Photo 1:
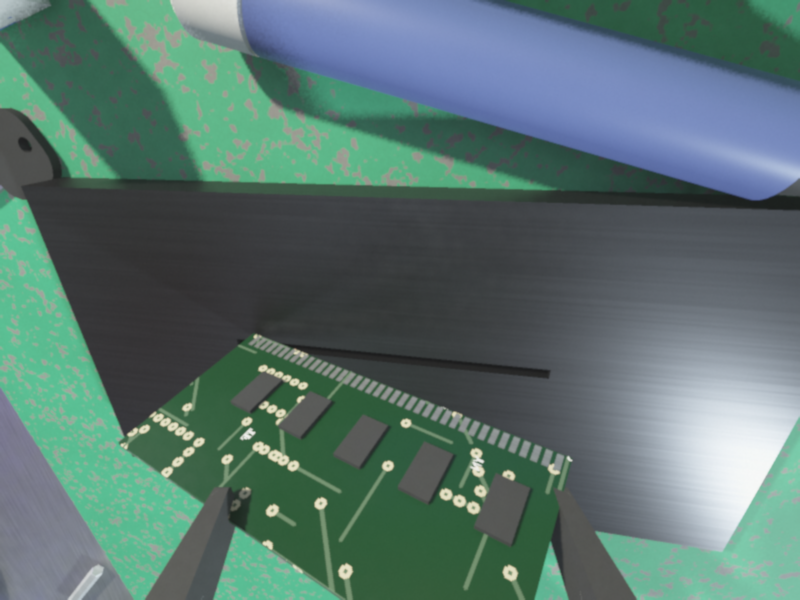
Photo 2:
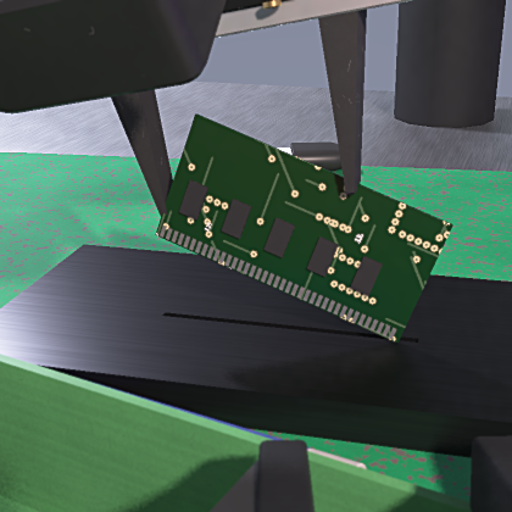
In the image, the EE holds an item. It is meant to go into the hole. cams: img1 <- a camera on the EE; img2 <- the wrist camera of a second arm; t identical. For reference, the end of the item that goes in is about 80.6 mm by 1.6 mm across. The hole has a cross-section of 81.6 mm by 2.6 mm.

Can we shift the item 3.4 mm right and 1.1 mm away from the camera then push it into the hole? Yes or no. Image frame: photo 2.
No. Swing the item's back end 21 deg left and 5 deg toward the camera, pivoting on its leading end. Then make that move, and push it straight in.
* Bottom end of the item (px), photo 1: x=383, y=385
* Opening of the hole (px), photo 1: x=383, y=357
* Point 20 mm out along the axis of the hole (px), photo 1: x=363, y=409
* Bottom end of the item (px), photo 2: x=275, y=288
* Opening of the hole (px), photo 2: x=286, y=326
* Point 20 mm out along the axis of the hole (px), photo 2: x=286, y=266
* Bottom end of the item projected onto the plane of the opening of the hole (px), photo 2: x=276, y=328
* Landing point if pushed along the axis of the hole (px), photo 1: x=394, y=352

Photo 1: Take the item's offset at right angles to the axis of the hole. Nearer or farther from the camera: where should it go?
farther

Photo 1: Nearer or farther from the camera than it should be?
nearer
